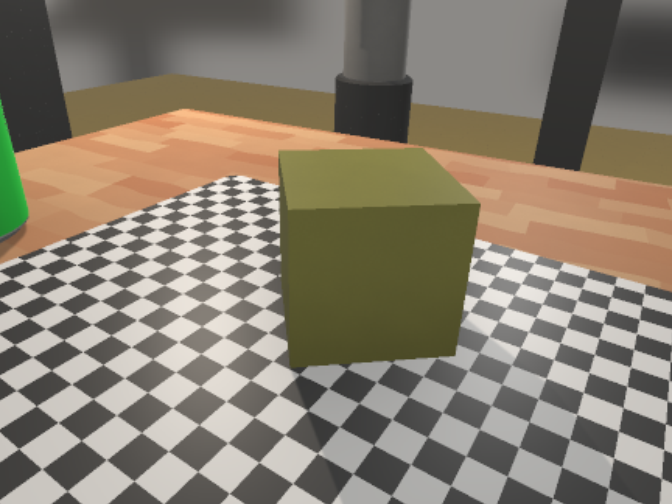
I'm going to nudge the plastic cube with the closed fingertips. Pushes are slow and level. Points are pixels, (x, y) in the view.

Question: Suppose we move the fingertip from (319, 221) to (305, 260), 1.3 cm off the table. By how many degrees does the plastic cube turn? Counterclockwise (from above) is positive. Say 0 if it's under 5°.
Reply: 21
